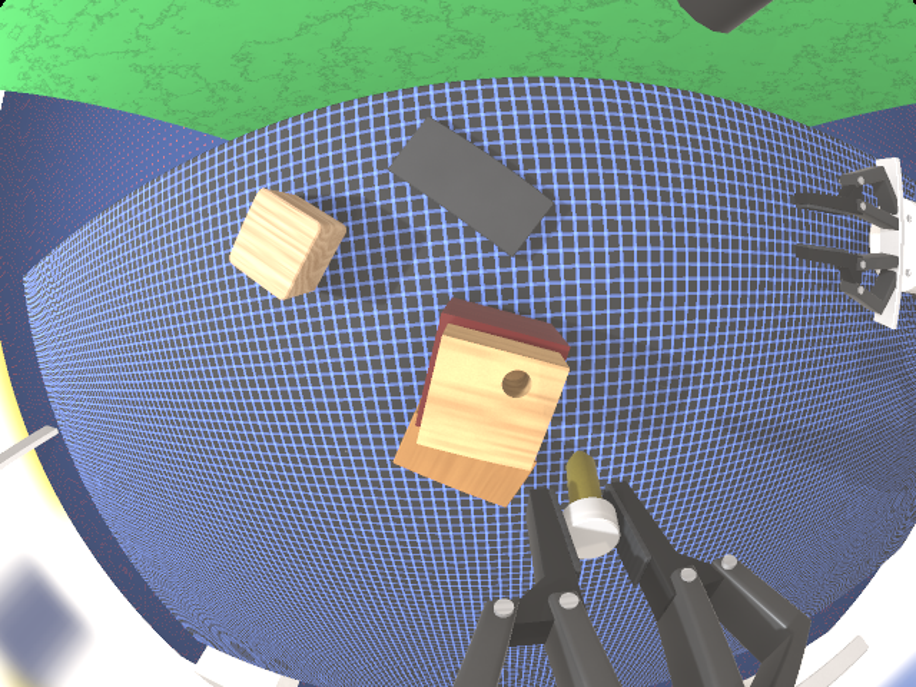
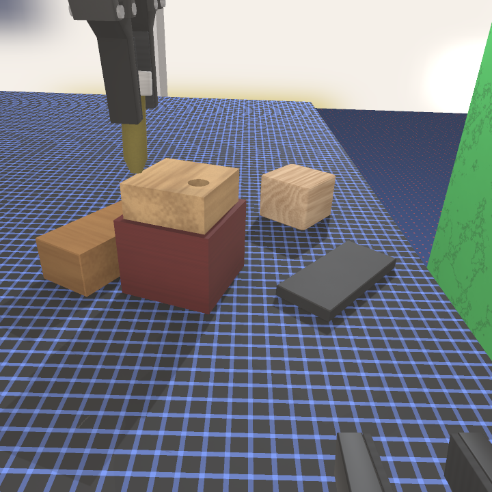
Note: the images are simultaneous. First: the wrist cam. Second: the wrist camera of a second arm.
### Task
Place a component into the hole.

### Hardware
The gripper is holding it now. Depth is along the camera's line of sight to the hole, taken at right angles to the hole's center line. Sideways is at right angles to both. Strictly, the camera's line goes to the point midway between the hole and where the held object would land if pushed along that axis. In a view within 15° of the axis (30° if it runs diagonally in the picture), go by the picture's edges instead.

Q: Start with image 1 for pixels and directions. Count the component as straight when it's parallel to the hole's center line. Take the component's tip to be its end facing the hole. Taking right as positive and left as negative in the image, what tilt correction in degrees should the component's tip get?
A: -7°
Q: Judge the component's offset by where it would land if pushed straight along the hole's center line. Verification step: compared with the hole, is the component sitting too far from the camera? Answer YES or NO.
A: YES
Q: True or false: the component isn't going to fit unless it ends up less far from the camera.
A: True
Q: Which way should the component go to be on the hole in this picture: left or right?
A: left
